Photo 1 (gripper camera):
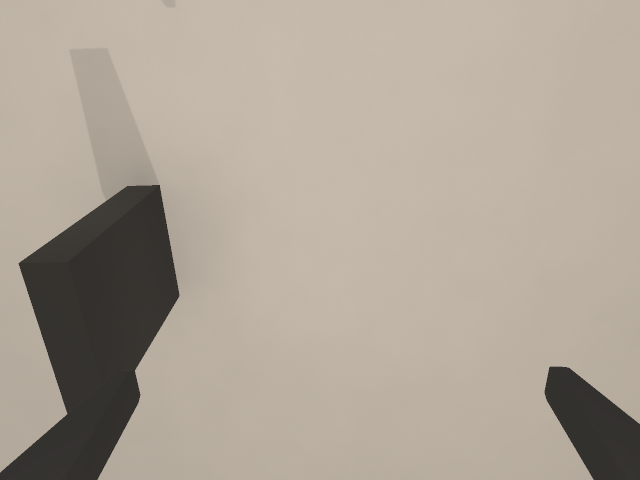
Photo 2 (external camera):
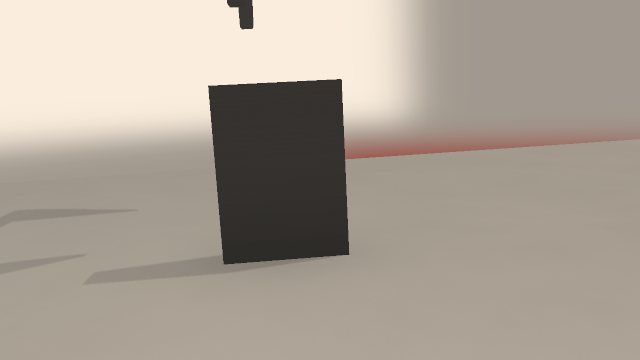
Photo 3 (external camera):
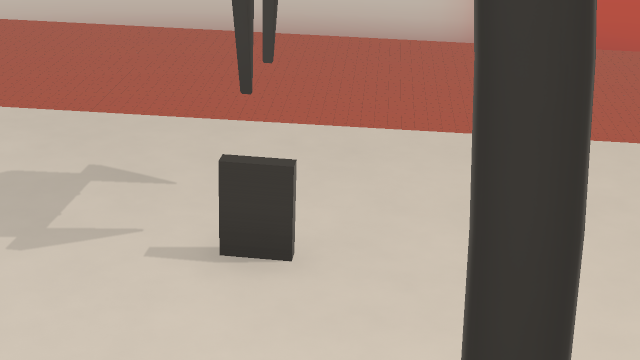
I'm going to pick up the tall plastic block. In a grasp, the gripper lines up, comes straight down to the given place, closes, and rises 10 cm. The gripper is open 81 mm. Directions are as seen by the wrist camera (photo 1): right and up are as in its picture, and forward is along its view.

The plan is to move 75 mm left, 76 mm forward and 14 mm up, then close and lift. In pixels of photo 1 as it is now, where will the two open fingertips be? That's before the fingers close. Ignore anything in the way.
(13, 281) and (234, 277)

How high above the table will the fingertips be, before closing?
33 mm

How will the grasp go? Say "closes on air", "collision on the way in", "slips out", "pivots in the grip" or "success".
success

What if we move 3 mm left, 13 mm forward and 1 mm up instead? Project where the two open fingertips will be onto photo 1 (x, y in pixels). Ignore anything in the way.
(145, 361) and (502, 358)

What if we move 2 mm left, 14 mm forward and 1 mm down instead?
(153, 368) and (510, 365)

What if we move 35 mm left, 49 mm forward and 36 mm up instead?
(84, 215) and (350, 209)

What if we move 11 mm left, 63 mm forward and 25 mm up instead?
(177, 252) and (420, 248)
